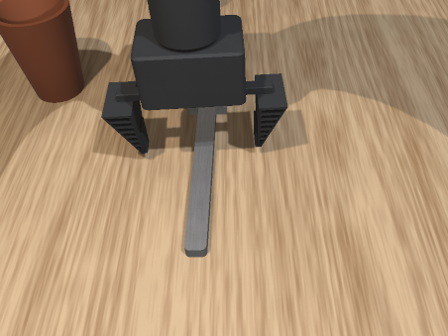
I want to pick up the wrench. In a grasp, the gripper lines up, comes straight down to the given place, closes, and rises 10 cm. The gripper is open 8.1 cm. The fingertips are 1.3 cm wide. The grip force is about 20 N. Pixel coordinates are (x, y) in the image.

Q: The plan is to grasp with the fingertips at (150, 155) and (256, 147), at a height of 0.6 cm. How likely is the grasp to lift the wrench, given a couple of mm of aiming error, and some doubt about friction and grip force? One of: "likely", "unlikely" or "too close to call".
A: too close to call
